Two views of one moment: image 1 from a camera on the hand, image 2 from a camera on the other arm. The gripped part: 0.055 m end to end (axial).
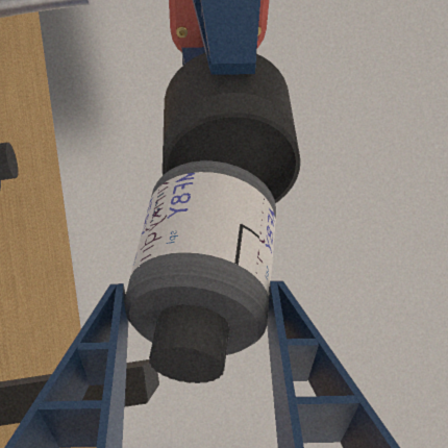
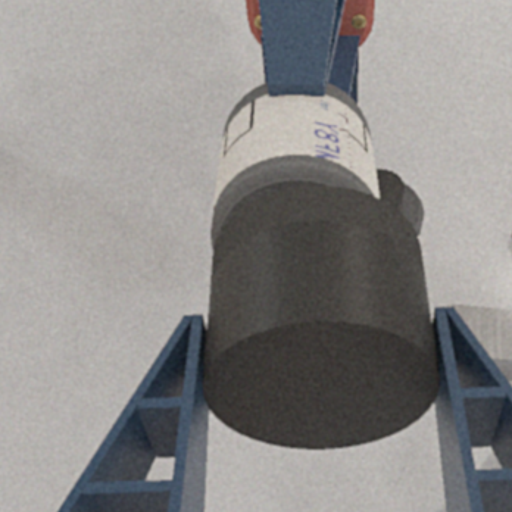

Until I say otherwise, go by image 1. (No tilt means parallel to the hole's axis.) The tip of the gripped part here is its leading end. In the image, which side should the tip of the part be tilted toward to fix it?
Left
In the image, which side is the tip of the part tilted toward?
Right
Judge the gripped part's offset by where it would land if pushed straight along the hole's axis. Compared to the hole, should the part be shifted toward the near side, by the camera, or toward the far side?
Toward the near side, 3.8 mm.
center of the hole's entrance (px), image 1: (231, 170)
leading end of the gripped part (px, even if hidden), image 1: (213, 204)
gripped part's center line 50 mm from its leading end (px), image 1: (189, 348)
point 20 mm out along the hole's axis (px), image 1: (234, 219)
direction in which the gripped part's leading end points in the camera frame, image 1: [0.14, -0.82, 0.56]
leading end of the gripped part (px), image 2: (297, 246)
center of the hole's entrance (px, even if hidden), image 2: (317, 263)
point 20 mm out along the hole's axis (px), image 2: (315, 195)
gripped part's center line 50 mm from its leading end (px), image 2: (297, 128)
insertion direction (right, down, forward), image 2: [0.03, 0.80, -0.60]
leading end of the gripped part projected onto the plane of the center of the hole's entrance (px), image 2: (297, 282)
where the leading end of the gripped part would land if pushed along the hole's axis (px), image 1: (212, 181)
